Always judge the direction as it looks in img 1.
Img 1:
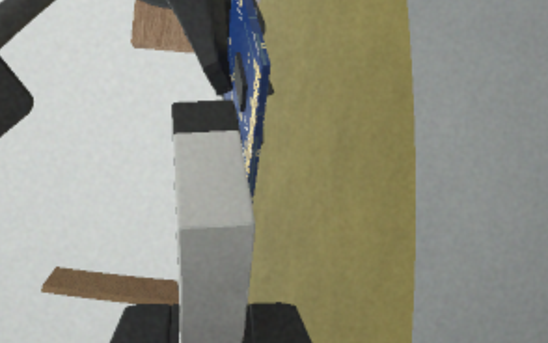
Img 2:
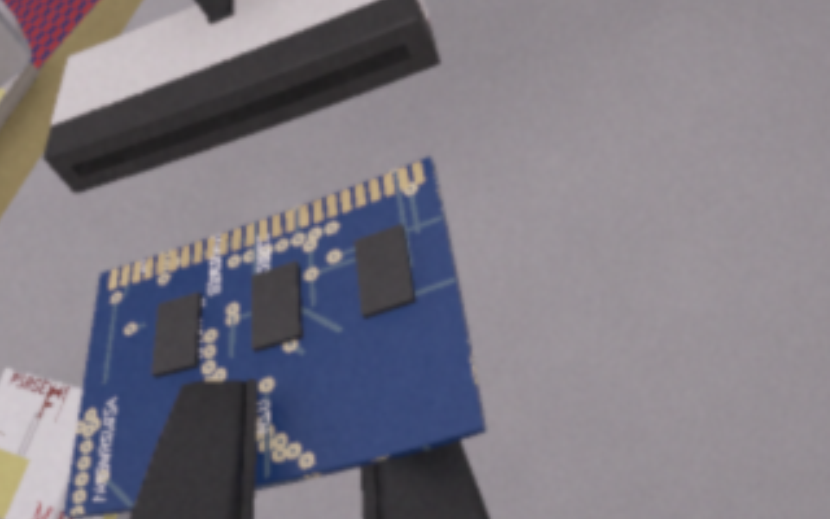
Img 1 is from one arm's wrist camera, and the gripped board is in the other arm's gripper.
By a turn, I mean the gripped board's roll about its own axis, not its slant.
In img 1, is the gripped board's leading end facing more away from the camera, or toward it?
Toward
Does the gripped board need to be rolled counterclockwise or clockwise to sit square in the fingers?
Counterclockwise
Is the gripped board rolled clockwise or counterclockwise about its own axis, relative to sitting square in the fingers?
Clockwise
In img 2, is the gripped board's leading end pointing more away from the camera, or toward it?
Away
